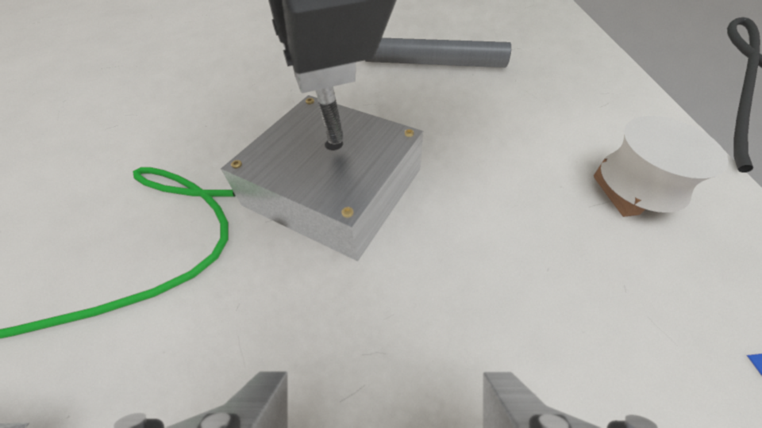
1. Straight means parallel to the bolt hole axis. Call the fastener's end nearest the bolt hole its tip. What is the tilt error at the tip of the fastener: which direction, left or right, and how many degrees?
Right, 2°
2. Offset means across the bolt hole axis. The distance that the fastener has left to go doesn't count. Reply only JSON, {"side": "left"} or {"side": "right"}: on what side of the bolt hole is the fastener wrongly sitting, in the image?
{"side": "right"}
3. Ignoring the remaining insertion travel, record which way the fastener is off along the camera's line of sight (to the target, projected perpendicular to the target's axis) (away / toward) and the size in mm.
Toward, 5 mm
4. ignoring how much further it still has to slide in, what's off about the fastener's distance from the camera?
it's too close
